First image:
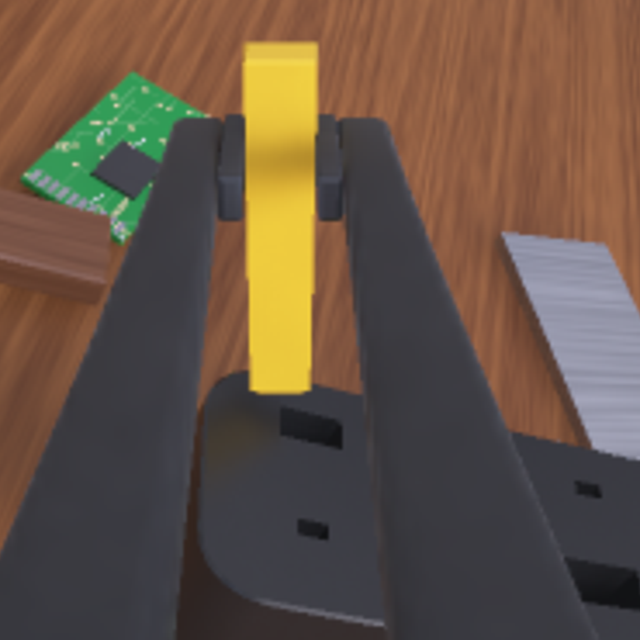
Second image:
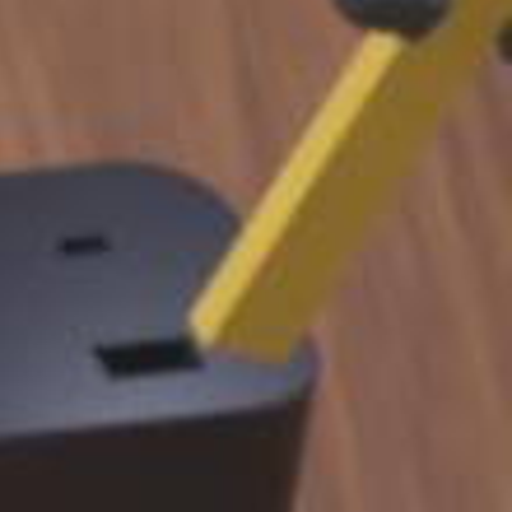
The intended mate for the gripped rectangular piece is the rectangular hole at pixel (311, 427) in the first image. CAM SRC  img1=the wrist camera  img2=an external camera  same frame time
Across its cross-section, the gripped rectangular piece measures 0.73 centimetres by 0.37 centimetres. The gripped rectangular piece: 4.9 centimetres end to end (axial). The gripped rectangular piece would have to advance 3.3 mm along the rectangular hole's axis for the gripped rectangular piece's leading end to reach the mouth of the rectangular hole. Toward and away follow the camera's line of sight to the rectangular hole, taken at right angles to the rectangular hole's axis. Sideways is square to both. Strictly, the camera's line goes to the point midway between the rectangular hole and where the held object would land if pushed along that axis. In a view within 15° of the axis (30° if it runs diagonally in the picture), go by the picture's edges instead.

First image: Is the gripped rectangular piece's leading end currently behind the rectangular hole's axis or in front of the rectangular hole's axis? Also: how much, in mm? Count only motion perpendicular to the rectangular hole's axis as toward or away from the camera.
0.7 mm behind
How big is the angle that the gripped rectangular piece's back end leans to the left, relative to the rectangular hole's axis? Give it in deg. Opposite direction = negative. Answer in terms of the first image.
20
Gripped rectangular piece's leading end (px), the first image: (280, 382)
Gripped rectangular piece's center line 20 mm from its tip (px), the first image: (280, 264)
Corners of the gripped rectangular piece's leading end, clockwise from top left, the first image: (251, 371), (309, 371), (309, 393), (250, 393)
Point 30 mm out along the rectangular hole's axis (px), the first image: (413, 271)
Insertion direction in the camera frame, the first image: [-0.36, 0.72, 0.59]
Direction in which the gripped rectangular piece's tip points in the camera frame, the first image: [0.00, 0.79, 0.61]
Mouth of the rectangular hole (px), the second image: (148, 357)
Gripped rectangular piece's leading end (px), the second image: (235, 343)
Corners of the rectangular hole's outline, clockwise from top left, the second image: (88, 345), (188, 335), (209, 370), (109, 381)
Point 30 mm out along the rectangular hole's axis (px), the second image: (196, 53)
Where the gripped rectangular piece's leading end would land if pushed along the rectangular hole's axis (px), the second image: (229, 375)
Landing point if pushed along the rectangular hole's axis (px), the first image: (270, 397)
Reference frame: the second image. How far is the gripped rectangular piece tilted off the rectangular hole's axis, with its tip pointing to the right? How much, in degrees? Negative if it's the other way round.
-20
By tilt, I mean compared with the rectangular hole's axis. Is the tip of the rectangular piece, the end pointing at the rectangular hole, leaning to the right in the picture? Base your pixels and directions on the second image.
No
